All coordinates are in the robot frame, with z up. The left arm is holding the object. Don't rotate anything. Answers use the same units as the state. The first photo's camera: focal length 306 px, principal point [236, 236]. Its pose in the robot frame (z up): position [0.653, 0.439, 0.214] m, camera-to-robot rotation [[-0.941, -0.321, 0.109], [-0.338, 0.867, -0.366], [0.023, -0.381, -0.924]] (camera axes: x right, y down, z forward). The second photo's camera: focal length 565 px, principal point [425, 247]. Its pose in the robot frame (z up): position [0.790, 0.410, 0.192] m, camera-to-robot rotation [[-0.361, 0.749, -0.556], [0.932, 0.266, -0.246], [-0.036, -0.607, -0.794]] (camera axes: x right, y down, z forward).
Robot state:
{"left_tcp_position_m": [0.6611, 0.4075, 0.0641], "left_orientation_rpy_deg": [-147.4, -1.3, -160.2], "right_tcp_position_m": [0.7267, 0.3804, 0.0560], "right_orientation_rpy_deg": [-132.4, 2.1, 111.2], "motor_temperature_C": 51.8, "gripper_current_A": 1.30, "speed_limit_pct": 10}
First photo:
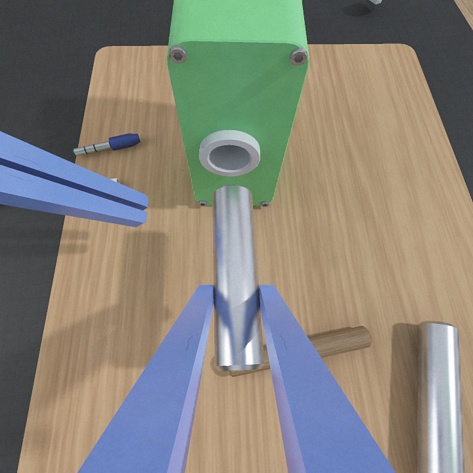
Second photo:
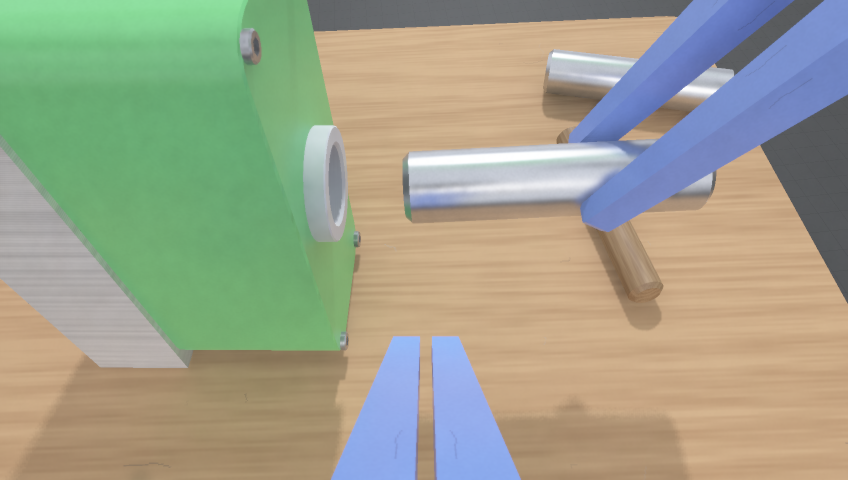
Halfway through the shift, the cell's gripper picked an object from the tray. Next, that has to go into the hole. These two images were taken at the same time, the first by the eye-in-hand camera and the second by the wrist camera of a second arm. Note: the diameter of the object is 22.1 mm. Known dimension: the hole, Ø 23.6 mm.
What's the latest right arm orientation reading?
[-132.4, 2.1, 111.2]
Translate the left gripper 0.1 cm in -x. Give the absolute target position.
[0.6601, 0.4075, 0.0641]
